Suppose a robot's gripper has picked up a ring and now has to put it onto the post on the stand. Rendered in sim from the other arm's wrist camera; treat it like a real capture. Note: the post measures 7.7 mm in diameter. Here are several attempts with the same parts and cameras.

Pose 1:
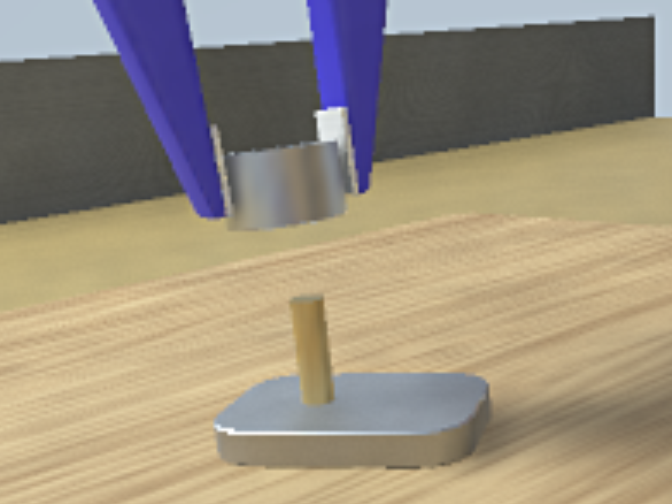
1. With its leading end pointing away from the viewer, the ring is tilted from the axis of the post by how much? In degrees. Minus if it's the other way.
-2.7
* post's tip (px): (306, 298)
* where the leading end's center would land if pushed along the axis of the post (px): (296, 292)
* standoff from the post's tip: 16.3 mm

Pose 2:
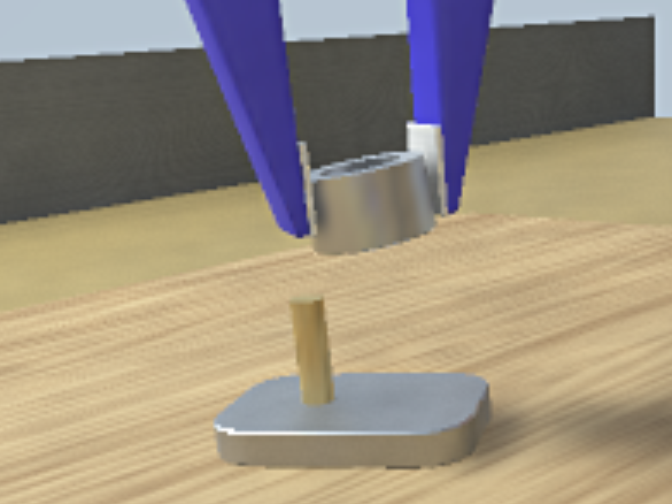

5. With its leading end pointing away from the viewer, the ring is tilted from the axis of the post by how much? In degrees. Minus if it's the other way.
0.9
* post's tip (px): (306, 298)
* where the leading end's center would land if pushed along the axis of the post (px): (380, 291)
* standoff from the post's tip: 12.0 mm

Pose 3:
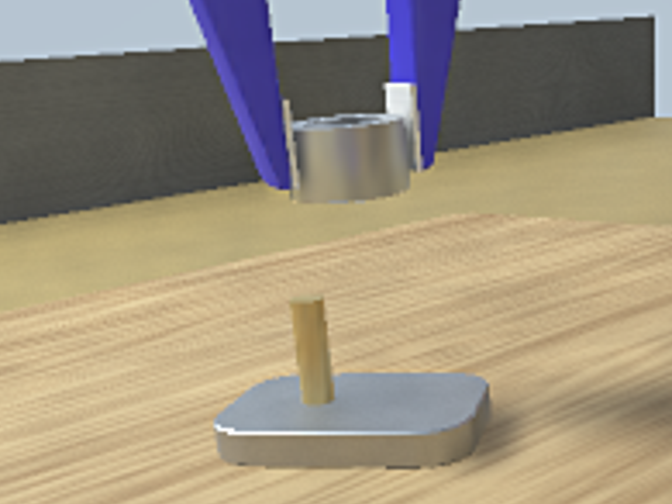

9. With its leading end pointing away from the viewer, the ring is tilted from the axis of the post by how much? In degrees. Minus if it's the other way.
2.3
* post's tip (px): (306, 298)
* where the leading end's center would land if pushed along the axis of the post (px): (359, 280)
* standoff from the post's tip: 20.4 mm

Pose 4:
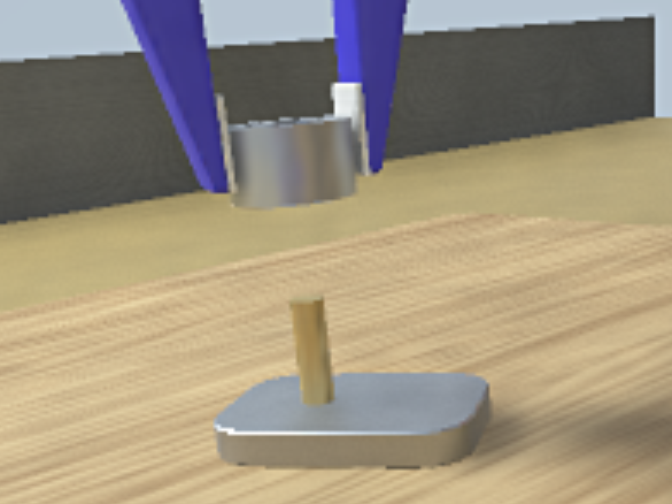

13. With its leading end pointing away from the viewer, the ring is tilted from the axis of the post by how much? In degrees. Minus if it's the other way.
0.0
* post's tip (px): (306, 298)
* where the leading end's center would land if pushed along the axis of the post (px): (306, 298)
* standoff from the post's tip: 22.0 mm

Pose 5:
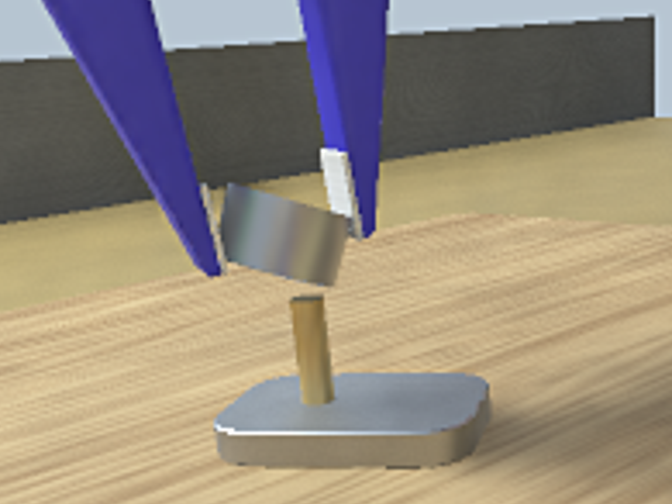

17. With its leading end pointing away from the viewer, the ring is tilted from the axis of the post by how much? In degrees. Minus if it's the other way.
-6.4
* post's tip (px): (306, 298)
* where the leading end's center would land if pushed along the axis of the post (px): (278, 301)
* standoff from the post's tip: 6.9 mm

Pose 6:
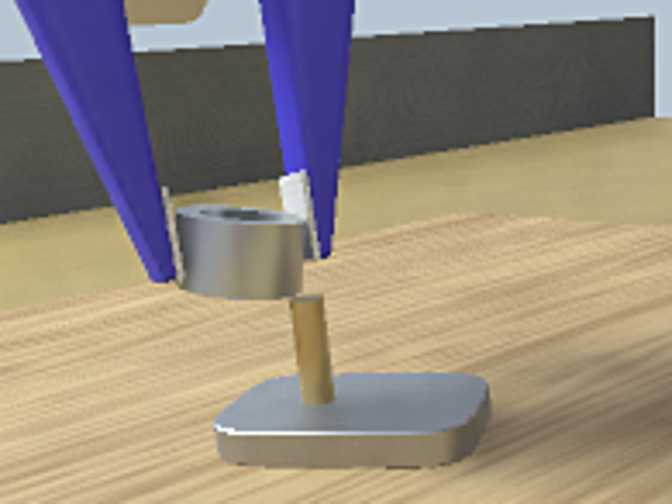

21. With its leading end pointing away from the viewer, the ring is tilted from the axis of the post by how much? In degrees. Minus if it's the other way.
-0.1
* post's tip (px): (306, 298)
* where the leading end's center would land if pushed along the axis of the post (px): (241, 307)
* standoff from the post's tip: 4.4 mm

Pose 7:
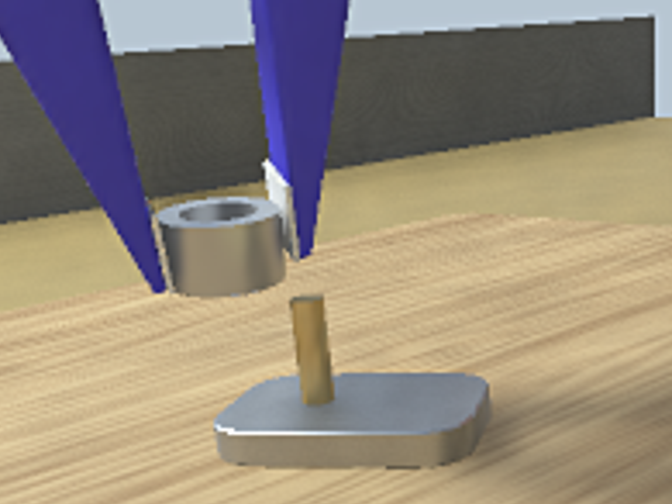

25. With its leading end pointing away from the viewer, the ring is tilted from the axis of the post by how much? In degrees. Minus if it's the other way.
6.2
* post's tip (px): (306, 298)
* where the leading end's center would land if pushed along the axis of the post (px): (229, 295)
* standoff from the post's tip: 3.8 mm

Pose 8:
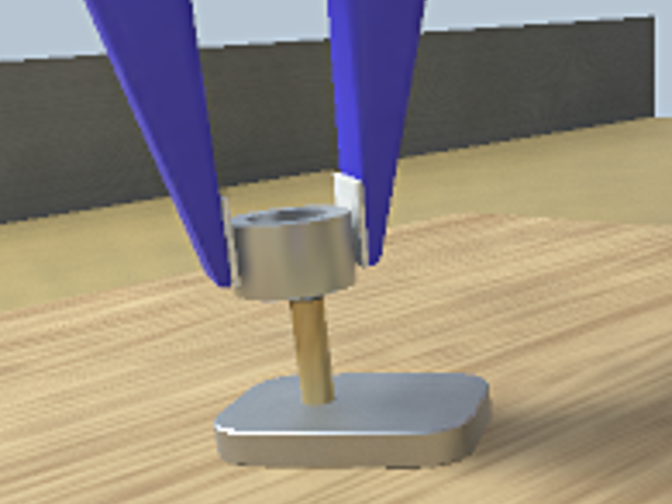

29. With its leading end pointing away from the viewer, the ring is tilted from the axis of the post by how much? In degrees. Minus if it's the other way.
0.0
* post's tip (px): (306, 298)
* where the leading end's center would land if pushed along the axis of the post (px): (297, 298)
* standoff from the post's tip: 2.7 mm
